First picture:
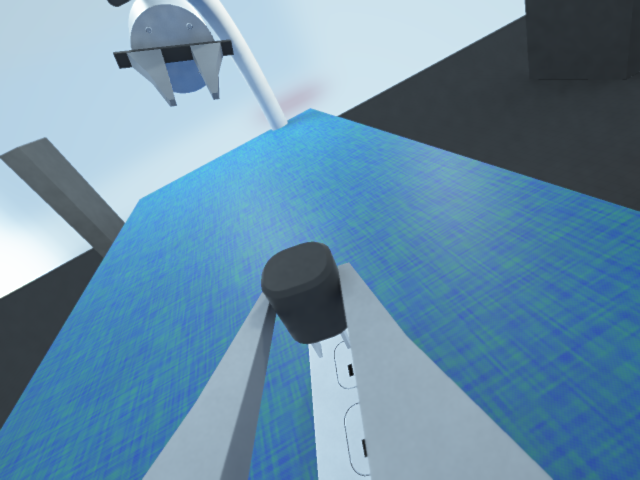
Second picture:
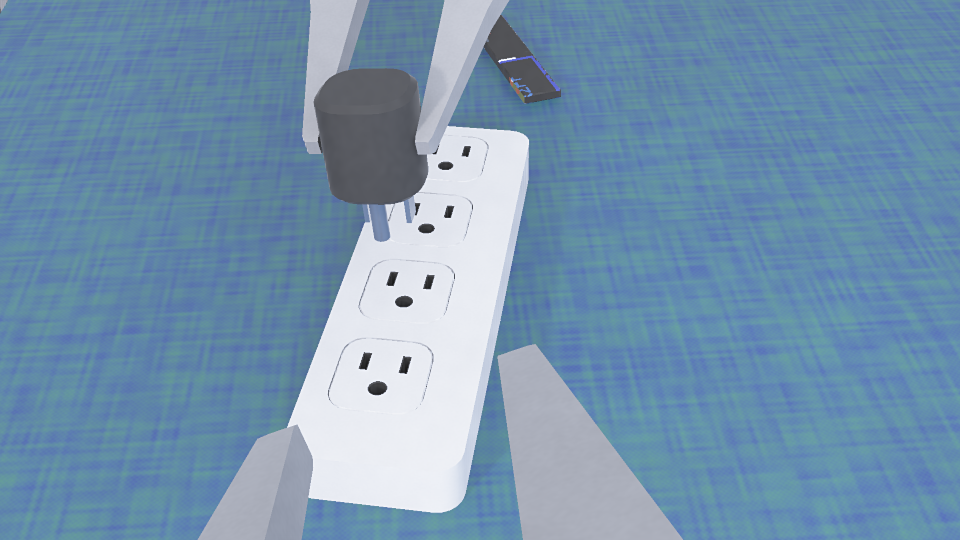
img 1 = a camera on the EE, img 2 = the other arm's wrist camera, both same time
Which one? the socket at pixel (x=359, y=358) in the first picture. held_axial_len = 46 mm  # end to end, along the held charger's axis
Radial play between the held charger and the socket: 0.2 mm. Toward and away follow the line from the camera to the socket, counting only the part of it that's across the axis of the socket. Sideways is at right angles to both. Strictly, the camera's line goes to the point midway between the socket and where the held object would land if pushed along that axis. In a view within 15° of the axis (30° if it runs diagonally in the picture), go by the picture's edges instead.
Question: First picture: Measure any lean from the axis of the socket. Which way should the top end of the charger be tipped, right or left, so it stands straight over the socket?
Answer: It should be tipped left.

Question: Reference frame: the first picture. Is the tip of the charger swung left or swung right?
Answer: It's swung left.

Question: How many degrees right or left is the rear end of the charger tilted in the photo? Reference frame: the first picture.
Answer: 3° right.

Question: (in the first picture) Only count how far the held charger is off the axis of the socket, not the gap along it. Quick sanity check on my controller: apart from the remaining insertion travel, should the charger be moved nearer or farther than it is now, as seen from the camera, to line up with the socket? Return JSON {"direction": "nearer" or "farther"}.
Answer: {"direction": "farther"}

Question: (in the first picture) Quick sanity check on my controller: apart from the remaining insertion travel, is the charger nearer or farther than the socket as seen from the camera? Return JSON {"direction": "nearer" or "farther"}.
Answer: {"direction": "nearer"}

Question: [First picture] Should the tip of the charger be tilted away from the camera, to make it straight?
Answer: No

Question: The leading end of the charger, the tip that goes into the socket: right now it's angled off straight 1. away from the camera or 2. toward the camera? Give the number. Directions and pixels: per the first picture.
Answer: 1

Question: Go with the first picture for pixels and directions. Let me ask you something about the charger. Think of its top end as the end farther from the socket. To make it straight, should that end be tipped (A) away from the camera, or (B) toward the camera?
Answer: A
